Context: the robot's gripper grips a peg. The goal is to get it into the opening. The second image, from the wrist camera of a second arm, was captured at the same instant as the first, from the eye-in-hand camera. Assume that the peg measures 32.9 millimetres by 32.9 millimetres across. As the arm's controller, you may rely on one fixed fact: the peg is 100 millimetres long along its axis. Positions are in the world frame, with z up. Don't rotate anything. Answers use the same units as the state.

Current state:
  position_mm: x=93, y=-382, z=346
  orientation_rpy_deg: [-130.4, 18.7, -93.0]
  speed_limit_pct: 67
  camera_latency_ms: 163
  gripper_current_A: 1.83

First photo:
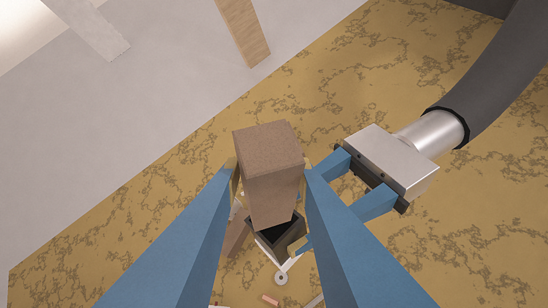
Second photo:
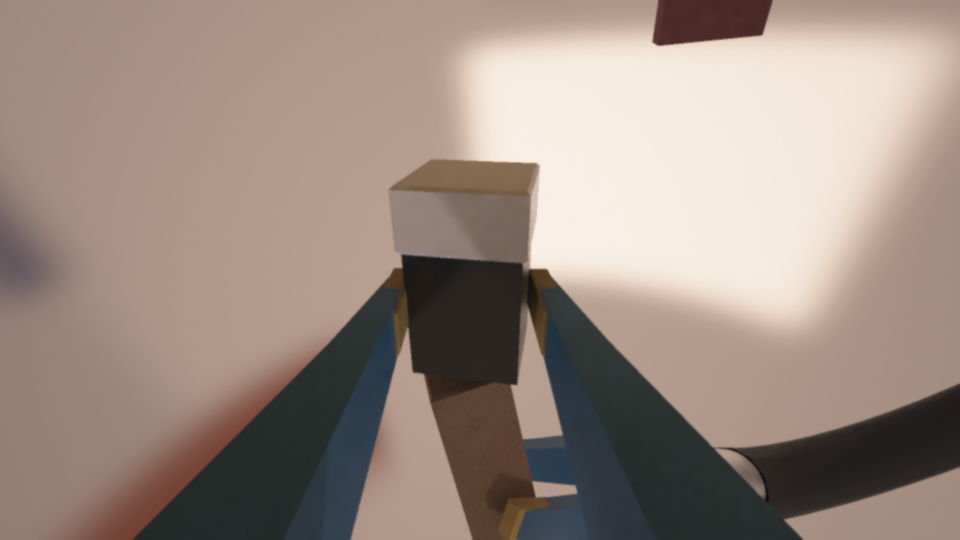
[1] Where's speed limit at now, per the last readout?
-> 67%
